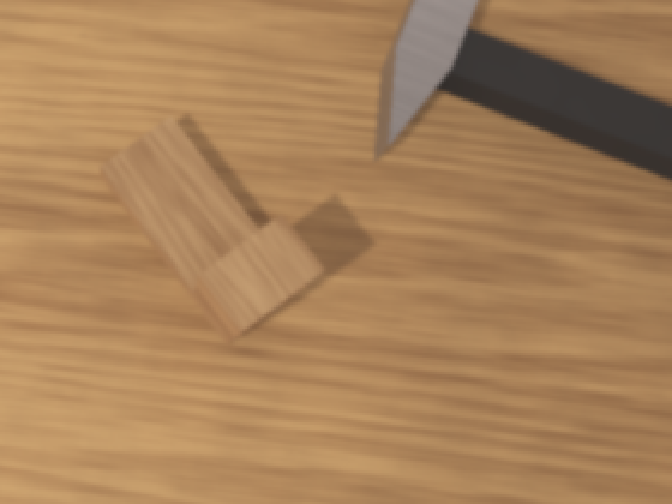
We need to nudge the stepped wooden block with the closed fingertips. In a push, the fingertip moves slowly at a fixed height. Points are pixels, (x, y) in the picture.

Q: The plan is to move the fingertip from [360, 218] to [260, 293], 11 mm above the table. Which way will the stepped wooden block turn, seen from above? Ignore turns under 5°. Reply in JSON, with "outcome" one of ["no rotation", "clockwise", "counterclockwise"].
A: {"outcome": "clockwise"}
